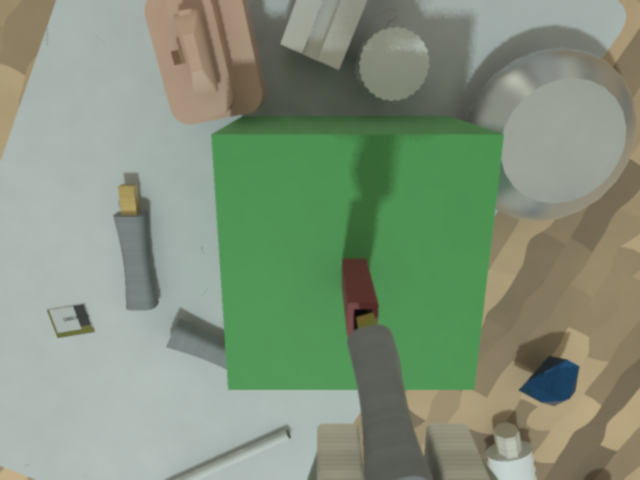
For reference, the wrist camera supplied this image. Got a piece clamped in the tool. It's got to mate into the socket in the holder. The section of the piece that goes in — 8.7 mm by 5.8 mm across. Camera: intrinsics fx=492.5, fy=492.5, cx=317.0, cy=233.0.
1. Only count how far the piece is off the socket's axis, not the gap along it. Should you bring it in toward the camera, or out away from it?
Out away from it

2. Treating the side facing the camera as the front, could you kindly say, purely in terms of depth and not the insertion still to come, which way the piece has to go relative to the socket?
Toward the back

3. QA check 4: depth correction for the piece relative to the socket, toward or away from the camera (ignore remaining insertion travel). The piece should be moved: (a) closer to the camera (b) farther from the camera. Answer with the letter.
b

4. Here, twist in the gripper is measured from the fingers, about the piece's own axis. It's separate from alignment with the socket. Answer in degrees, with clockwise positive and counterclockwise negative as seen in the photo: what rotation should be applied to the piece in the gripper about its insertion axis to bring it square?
+17.7°

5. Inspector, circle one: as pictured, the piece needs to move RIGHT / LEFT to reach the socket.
Left

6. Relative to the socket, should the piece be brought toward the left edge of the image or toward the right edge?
It should be brought toward the left edge.

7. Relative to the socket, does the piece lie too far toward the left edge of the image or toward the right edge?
It lies too far toward the right edge.

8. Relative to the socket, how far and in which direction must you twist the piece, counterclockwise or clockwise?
Twist it 17.7° clockwise.

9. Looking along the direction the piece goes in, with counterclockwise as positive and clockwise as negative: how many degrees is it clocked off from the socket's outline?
17.7°

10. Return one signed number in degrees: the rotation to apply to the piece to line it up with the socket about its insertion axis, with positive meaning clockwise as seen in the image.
17.7
